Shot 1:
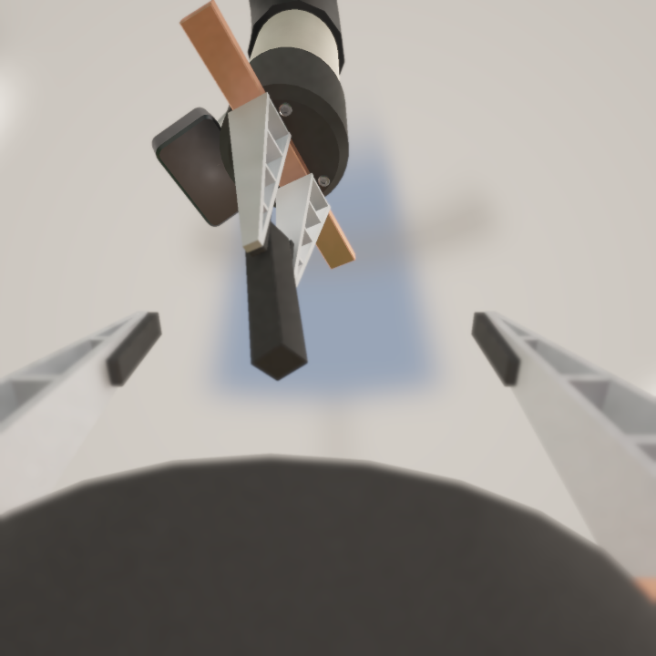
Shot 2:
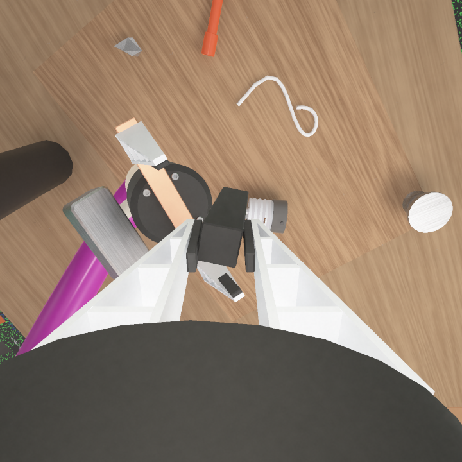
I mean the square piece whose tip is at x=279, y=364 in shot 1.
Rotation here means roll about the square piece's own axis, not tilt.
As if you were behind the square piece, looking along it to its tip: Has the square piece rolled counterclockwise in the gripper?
No
